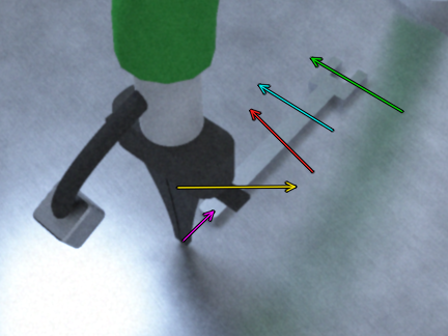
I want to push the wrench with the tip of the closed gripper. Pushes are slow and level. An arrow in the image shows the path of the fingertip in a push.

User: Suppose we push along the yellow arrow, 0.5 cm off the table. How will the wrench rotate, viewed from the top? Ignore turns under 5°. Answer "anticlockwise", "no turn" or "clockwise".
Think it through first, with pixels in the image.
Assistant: The push goes from (177, 187) to (294, 186).
In the image, it goes mostly right.
The center of mass is at (289, 130).
The push's line passes below the center of mass.
Pushing right, below the center of mass, turns it counterclockwise.
Answer: anticlockwise
